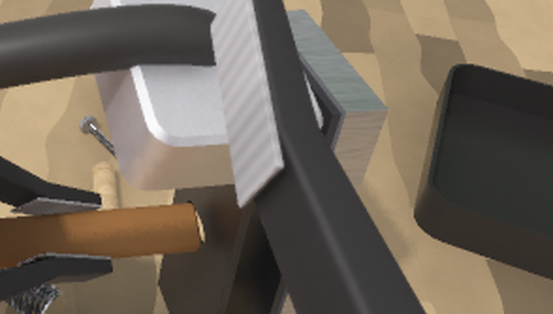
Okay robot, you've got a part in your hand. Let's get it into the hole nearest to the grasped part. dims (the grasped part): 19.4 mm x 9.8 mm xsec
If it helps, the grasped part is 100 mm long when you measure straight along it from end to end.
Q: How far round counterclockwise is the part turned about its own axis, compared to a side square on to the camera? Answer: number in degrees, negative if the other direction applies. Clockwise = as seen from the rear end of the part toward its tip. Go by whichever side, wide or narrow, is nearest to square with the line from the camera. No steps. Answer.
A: 13
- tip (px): (195, 226)

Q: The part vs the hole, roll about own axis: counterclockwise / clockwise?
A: clockwise
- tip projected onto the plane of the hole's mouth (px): (203, 225)
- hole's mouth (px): (194, 223)
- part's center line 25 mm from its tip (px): (134, 231)

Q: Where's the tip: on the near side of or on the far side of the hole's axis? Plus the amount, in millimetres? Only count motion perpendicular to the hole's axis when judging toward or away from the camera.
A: Hard to tell from this view: probably between 15 mm to the near side and 4 mm to the near side. A closer look or another angle would help.
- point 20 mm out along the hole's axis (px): (147, 228)

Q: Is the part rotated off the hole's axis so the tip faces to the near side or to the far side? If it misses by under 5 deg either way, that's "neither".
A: neither
